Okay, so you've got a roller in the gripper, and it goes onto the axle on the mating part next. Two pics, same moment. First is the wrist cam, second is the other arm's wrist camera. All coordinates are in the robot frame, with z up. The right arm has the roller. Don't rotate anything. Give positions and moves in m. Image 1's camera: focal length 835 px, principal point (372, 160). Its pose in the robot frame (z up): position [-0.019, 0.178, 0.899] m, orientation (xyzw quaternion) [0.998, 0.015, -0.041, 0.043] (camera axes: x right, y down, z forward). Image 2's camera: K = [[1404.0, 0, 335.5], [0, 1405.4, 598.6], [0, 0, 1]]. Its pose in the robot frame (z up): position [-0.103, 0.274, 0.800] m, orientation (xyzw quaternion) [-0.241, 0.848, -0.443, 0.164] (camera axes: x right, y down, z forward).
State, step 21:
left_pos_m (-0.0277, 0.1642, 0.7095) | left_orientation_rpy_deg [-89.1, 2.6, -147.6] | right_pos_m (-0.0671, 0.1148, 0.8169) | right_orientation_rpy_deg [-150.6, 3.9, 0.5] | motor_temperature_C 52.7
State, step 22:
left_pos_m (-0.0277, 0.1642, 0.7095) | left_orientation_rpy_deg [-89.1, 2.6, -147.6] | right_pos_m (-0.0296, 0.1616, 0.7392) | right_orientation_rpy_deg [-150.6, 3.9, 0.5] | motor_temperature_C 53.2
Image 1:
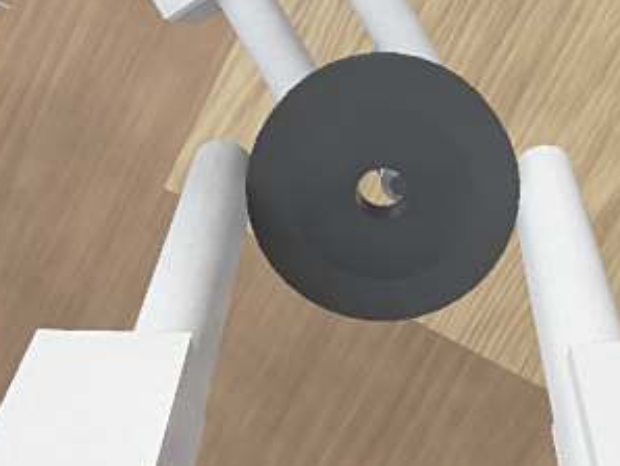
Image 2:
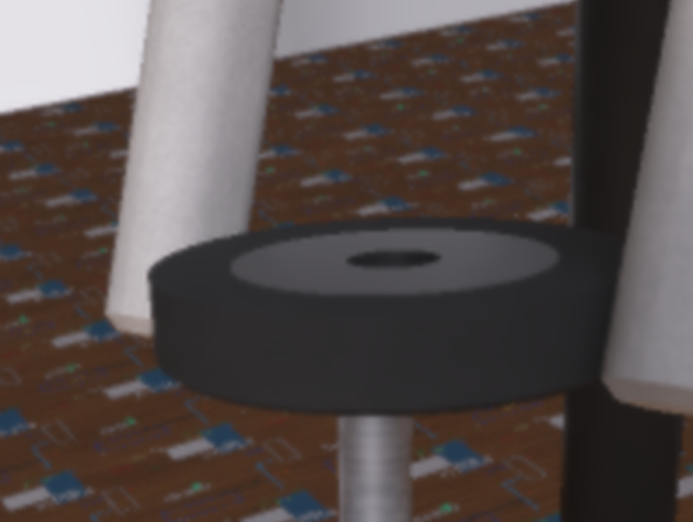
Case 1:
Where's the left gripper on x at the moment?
-0.0277
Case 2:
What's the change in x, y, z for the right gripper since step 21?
(0.0375, 0.0468, -0.0777)
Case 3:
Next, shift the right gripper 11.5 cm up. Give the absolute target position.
(-0.0296, 0.1616, 0.8542)
